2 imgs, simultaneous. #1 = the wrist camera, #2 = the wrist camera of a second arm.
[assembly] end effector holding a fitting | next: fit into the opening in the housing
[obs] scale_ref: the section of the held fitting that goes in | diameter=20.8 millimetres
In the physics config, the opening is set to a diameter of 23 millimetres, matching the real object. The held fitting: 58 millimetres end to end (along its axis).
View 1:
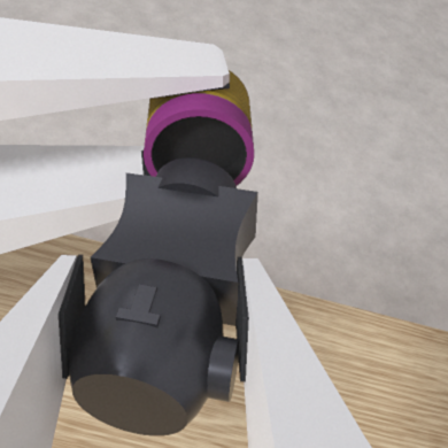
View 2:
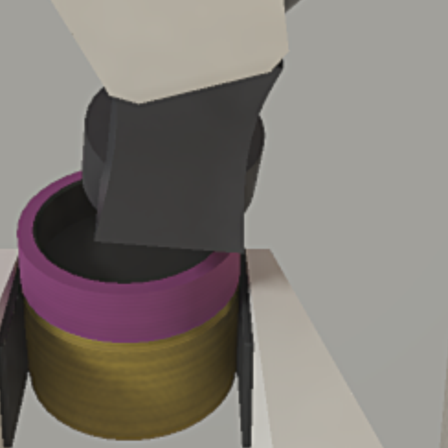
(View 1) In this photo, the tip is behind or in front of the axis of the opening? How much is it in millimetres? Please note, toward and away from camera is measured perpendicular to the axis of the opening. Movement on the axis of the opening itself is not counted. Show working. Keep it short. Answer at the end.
View 1: tip at (197, 187), opening at (198, 155)
View 2: tip at (167, 181), opening at (129, 222)
Let g be the gap along the axis, d the offset away from view 1's camera, and s the offset to the right in view 1
s ≈ -0.3 mm
In view 1 it looks 7.7 mm out along the axis: 0.61 g + 0.8 d = 7.7
In view 2 it looks 4.7 mm out along the axis: 0.82 g - 0.05 d + 0.58 s = 4.7
Solving: g = 6.2 mm, d = 4.9 mm
So: Behind, 4.9 mm
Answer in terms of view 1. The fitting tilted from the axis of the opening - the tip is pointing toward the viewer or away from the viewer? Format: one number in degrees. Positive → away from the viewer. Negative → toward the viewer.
-7
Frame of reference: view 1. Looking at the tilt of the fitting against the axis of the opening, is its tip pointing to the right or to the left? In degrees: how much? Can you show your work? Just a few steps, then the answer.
Tip at (197, 187)
50 mm back along its center line: (141, 368)
If it were straight, that would be at (194, 357)
The difference has a component of 54.5 px to the left
At about 5.22 px/mm, that's 54.5 / 5.22 = 10.4 mm
Its rear end leans asin(10.4 / 50) = 12° that way, so its tip points to the right
So: Right, 12°
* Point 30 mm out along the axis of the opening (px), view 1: (197, 240)
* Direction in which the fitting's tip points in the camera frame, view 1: [0.22, -0.68, 0.70]
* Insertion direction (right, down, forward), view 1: [0.01, -0.62, 0.79]
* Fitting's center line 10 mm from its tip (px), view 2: (176, 119)
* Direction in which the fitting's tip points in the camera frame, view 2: [-0.11, 0.75, 0.65]
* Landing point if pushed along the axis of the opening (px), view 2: (168, 224)
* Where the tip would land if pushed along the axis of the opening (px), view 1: (197, 171)
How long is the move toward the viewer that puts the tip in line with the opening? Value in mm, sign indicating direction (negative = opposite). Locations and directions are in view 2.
-0.6
